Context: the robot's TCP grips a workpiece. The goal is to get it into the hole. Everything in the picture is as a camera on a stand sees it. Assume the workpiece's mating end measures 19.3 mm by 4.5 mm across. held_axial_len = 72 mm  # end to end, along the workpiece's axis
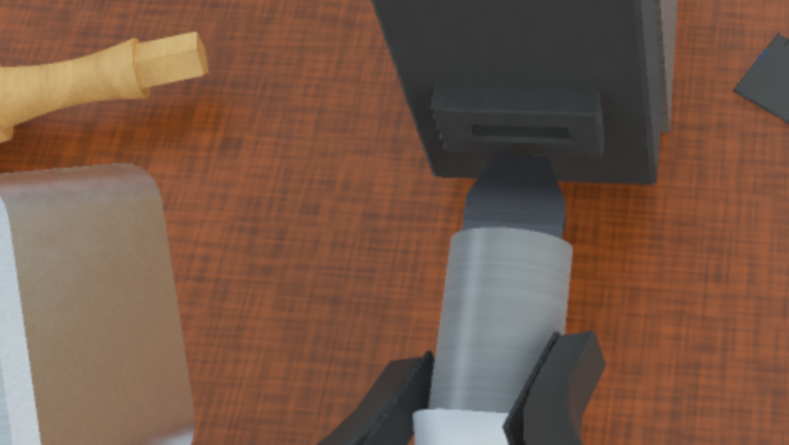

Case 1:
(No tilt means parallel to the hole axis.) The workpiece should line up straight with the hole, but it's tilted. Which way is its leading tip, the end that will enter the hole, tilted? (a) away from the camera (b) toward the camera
b

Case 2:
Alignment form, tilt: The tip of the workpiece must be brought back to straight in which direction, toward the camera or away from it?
The tip must be brought back 7° away from the camera.

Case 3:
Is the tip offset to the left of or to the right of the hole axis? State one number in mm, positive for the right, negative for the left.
1

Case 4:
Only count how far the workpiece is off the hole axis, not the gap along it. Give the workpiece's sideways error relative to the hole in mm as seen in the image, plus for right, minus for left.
+1 mm

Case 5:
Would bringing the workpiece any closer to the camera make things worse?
No

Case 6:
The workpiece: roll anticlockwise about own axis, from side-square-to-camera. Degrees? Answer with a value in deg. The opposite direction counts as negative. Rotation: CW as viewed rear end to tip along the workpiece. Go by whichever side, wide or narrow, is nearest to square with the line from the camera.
8

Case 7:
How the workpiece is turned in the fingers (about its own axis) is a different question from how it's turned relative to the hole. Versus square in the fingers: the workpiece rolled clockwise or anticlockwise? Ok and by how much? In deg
clockwise, 20°
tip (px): (521, 157)
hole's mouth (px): (518, 134)
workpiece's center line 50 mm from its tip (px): (492, 411)
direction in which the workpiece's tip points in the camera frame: [0.08, -0.89, 0.44]
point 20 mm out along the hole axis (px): (506, 226)
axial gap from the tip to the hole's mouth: 3 mm
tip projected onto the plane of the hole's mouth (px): (523, 145)
